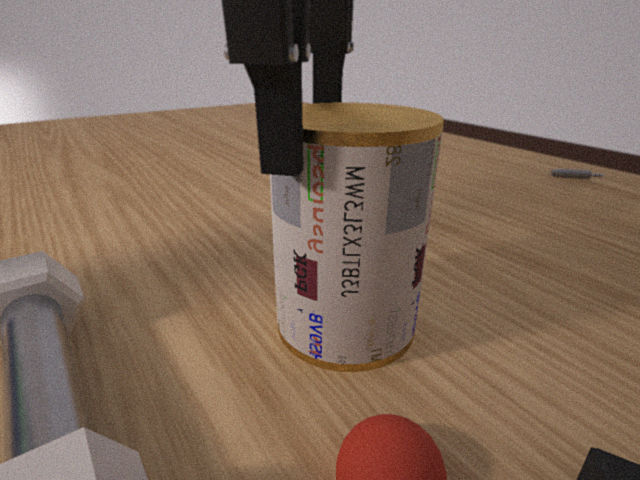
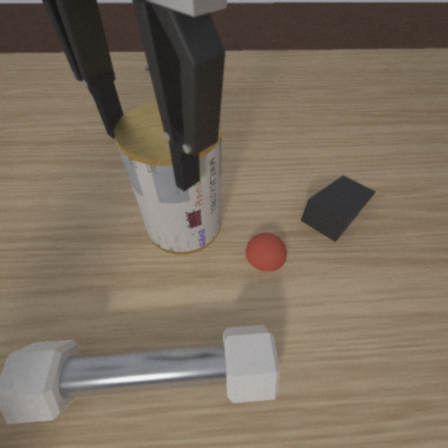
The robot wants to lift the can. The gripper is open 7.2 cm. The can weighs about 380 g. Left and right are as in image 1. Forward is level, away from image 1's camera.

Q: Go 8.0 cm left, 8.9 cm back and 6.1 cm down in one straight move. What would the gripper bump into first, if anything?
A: The can
